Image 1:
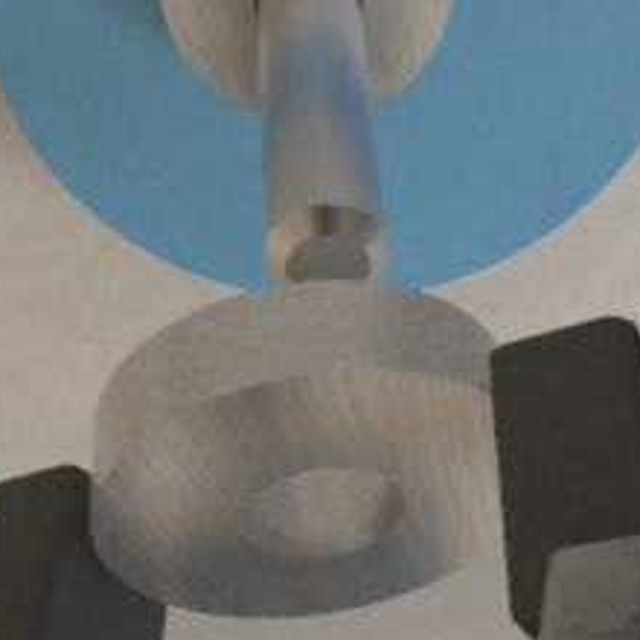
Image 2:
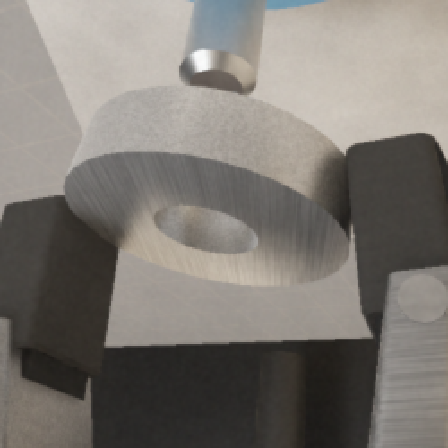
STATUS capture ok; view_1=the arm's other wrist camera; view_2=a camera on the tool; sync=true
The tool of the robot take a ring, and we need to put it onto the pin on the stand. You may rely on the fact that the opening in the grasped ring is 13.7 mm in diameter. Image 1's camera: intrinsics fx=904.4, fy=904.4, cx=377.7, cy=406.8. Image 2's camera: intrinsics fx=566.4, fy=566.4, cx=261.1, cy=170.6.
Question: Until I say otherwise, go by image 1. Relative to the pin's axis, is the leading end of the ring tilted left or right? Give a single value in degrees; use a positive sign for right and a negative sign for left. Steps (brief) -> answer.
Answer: Leading end at [309, 430]
10 mm back along its center line: [325, 527]
If it were straight, that would be at [314, 531]
The difference has a component of 11.5 px right
At about 12.32 px/mm, that's 11.5 / 12.32 = 0.9 mm
Its back end leans asin(0.9 / 10) = 5° that way, so its leading end points left
Answer: -5
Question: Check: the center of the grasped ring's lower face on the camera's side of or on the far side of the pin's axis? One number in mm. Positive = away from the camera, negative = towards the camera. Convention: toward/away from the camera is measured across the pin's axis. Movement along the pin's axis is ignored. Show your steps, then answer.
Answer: Image 1: leading end at [309, 430], pin at [328, 267]
Image 2: leading end at [221, 172], pin at [216, 87]
Let g be the gap along the axis, d the offset away from image 1's camera, and s the offset to the right in image 1
s ≈ -2.7 mm
In image 1 it looks 14.0 mm out along the axis: 0.71 g + 0.7 d + 0.02 s = 14.0
In image 2 it looks 11.1 mm out along the axis: 0.77 g - 0.64 d + 0.01 s = 11.1
Solving: g = 16.9 mm, d = 2.9 mm
Answer: 2.9
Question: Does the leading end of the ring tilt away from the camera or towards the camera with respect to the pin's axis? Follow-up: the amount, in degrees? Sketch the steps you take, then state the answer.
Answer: If it were straight, the ring would be seen about 56° from end-on
It's seen about 54° from end-on
Its back end leans 56 - 54 = 2° towards the camera, so its leading end points away from the camera
Answer: away, 2°
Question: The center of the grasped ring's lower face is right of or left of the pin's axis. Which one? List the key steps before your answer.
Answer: Leading end at [309, 430], pin at [328, 267]
Gap along the axis ≈ 16.8 mm
Pushed straight on, it lands at [302, 289]
Its miss has a component of 27.9 px left
Scale that way ≈ 10.28 px/mm
Offset = 27.9 / 10.28 = 2.7 mm
Answer: left
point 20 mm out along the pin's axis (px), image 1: [341, 440]
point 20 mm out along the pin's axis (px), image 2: [196, 199]
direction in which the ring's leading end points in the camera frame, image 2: [0.19, -0.84, 0.50]
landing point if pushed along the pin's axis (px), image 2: [235, 78]
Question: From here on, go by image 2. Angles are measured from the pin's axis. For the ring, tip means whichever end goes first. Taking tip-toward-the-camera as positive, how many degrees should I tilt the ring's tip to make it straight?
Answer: -2 degrees
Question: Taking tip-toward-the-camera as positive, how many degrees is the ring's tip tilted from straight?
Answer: 2 degrees
